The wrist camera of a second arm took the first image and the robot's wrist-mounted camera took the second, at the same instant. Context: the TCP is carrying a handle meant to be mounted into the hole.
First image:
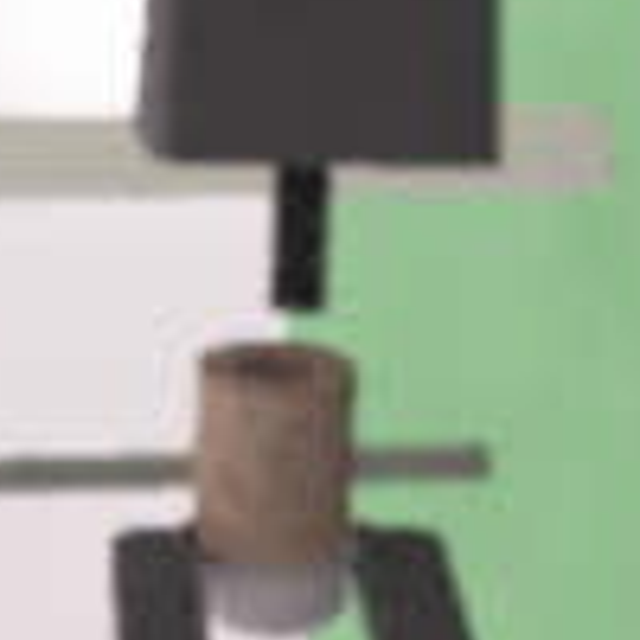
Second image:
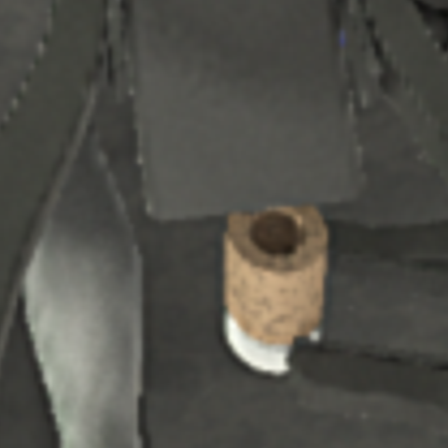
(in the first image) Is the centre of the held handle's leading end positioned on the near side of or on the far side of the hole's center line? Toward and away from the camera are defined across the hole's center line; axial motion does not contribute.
far side

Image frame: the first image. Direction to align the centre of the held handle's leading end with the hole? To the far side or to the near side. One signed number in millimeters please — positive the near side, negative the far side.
3.7

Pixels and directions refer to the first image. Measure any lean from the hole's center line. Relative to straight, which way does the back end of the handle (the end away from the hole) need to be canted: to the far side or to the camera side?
Camera side

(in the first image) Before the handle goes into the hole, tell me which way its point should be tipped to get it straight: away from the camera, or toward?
Away
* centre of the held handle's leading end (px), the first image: (297, 309)
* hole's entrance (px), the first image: (275, 365)
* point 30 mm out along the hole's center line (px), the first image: (286, 35)
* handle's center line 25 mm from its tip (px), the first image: (307, 34)
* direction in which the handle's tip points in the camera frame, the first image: [-0.02, 0.99, 0.12]
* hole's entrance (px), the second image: (276, 230)
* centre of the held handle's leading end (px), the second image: (252, 198)
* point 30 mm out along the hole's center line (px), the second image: (283, 82)
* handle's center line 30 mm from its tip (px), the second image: (231, 47)
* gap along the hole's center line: 4.1 mm
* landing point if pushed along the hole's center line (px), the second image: (251, 217)
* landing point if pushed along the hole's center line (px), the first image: (295, 352)
